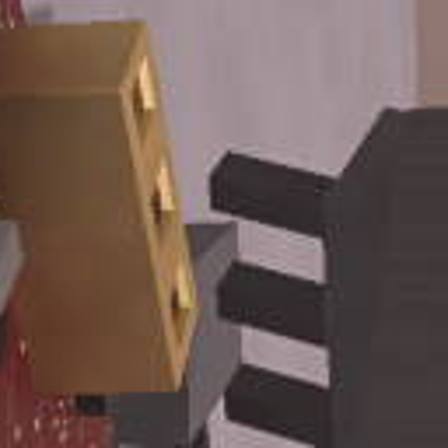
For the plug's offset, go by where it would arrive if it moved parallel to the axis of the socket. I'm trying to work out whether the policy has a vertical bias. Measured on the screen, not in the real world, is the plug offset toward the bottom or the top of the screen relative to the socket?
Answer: Bottom

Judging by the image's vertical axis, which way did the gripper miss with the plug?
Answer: Down

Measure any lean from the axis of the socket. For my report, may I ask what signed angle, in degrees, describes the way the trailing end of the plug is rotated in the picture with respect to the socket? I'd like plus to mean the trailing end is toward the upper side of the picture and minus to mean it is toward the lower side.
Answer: -15°

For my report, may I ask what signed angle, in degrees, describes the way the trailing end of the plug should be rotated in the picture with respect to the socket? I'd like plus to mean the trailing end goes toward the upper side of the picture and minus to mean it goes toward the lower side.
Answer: +15°

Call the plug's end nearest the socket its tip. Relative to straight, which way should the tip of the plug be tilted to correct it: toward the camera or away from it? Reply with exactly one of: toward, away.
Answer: toward

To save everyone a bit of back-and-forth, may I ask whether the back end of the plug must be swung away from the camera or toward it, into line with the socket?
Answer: Away

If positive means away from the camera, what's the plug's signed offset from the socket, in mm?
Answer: -9 mm

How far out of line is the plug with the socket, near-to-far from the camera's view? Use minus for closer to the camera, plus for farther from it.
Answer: -9 mm

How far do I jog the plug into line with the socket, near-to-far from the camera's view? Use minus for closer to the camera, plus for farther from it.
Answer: +9 mm
